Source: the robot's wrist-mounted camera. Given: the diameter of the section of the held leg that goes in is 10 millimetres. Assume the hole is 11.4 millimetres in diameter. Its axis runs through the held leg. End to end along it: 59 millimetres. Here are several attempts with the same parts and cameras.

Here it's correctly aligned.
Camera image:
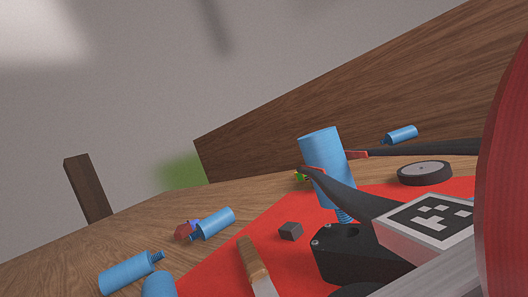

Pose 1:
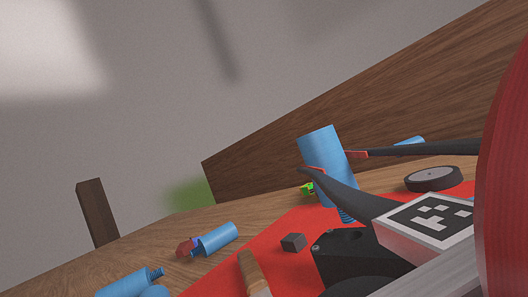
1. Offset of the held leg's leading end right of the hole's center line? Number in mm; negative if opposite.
1.8
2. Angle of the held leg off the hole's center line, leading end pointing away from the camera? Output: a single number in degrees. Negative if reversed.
0

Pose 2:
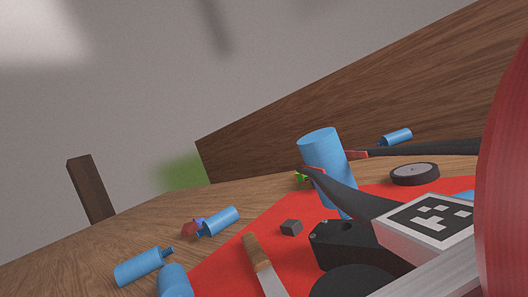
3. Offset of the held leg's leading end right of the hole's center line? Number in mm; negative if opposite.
4.7
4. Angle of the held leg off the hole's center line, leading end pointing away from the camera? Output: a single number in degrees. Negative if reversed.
9

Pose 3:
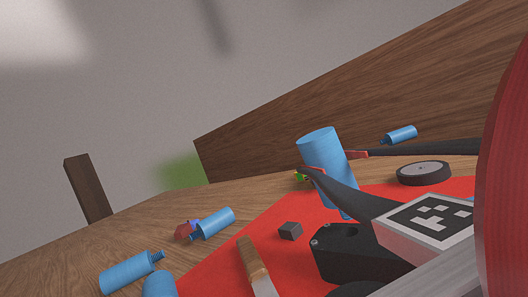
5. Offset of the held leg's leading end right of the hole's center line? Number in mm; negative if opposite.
3.2
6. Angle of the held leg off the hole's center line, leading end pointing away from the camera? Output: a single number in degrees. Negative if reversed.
7

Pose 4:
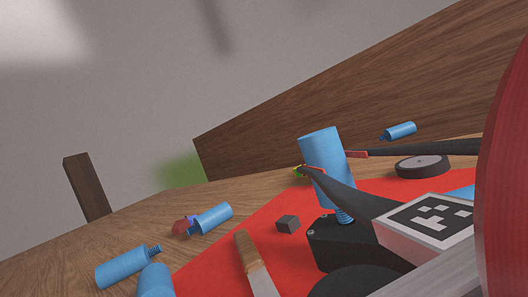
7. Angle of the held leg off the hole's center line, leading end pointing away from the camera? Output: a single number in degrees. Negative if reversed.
0

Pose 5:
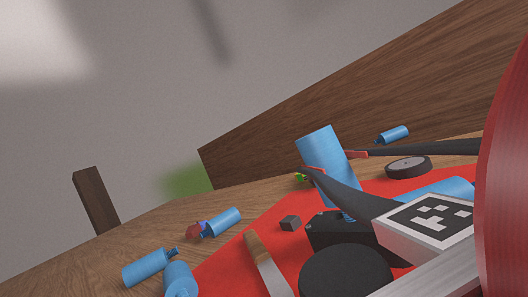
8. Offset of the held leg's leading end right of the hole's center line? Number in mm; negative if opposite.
9.3
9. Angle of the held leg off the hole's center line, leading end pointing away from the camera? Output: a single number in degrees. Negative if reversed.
-2

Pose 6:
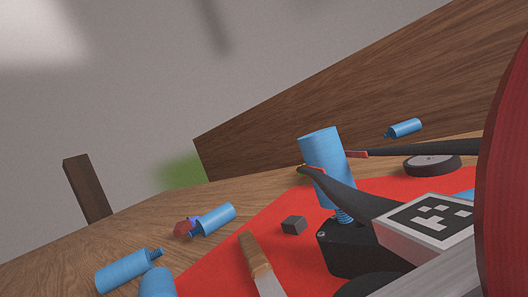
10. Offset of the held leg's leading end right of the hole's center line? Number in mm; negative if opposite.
-6.6
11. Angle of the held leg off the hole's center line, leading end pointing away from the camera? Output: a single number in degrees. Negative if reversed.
0

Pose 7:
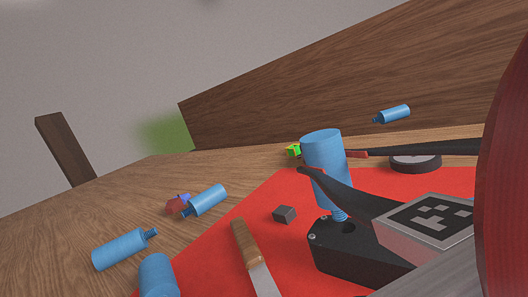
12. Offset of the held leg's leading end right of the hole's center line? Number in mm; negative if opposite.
-2.5
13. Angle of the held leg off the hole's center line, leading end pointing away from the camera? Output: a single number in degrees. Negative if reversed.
0
